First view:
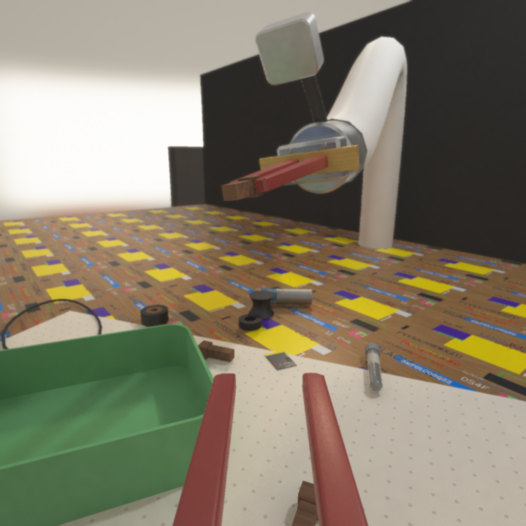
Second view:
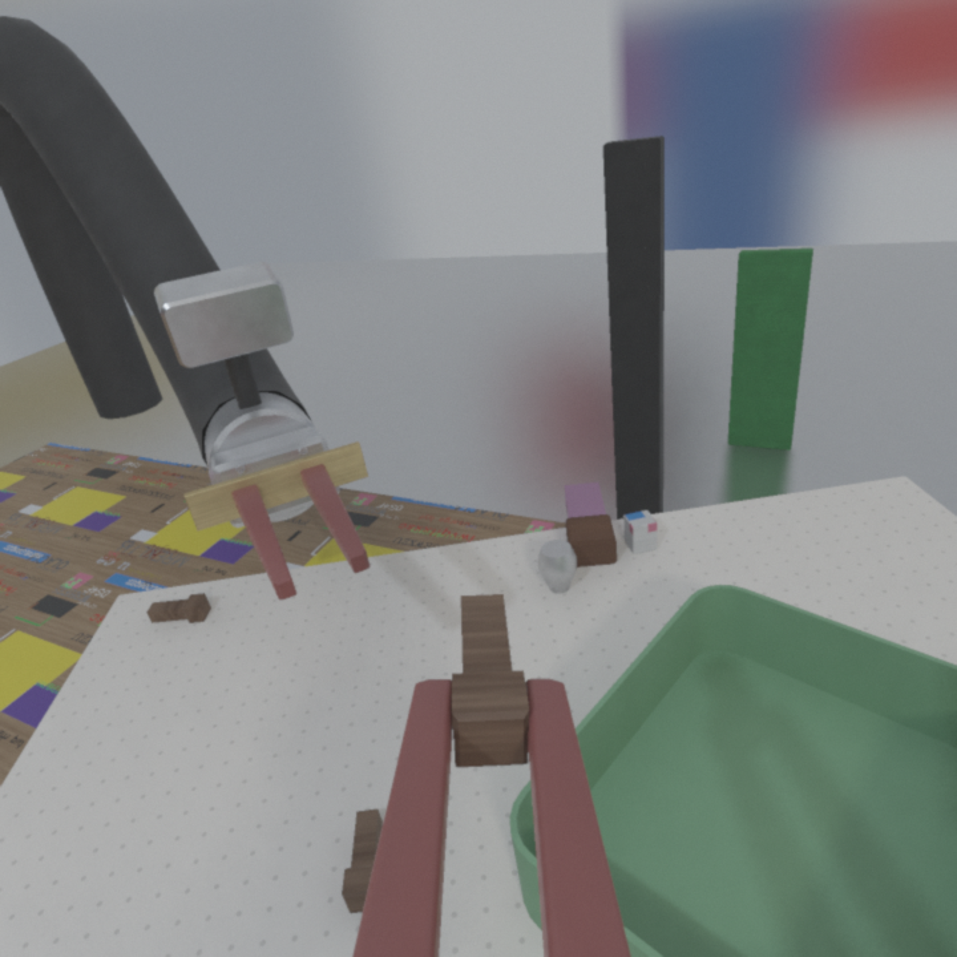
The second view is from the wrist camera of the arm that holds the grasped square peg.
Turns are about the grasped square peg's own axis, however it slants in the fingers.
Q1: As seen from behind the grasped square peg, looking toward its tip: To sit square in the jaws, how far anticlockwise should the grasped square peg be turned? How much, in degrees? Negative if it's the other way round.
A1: 0

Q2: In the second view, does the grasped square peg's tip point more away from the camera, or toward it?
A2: away
